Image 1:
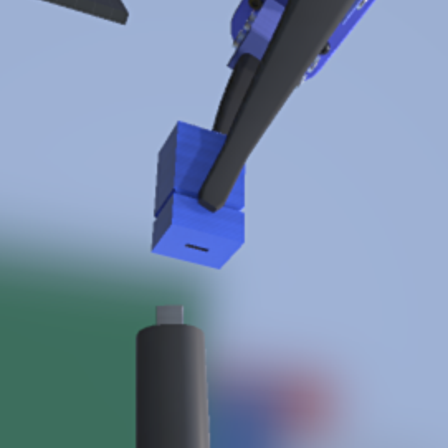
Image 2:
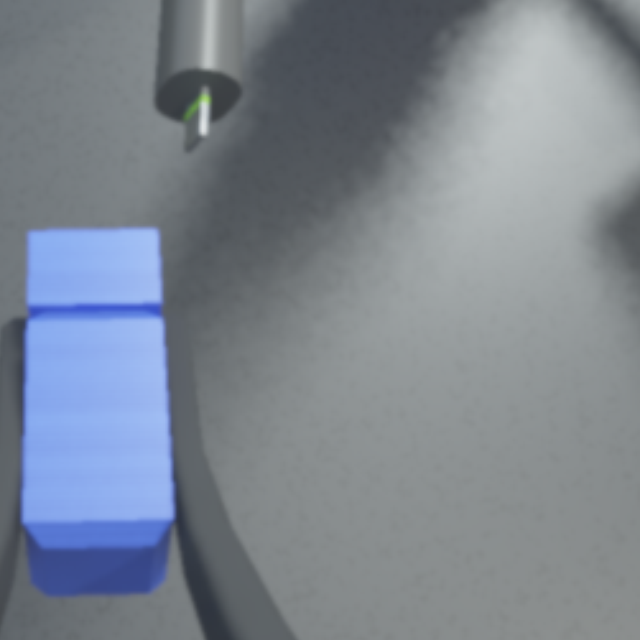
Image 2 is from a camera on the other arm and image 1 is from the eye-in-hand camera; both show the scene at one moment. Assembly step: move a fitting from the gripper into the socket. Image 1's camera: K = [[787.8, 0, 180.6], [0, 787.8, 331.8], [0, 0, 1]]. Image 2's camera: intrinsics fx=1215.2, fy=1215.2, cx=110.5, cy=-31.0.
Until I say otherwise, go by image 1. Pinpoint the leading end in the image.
(169, 306)
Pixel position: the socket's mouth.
(196, 247)
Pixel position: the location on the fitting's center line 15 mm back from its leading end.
(171, 374)
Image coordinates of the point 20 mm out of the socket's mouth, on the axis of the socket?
(193, 326)
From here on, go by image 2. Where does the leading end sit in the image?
(195, 143)
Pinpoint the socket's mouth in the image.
(93, 272)
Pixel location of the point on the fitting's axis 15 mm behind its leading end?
(199, 49)
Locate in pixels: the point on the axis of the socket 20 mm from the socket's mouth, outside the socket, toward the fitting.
(91, 120)
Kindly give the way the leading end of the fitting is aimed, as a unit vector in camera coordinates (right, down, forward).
[-0.09, 0.75, -0.65]
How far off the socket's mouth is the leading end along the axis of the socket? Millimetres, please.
23.8 mm
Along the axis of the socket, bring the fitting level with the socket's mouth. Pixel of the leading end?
(210, 316)
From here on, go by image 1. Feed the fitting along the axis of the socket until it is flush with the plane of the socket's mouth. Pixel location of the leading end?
(175, 205)
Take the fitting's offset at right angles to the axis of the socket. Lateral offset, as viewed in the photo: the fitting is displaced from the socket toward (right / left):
Left
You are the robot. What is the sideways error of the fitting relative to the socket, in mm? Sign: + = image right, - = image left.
-5.2 mm
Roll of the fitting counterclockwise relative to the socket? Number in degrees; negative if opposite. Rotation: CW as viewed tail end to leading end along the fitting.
22.0
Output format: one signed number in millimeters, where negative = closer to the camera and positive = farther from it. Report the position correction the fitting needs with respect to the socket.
16.2
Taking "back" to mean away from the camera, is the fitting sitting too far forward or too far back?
too far forward
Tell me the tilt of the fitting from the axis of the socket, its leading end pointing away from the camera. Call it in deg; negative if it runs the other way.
5.2
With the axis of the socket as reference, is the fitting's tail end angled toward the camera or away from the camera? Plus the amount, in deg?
toward, 5.2 deg
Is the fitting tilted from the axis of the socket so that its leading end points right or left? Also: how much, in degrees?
left, 4.0 deg
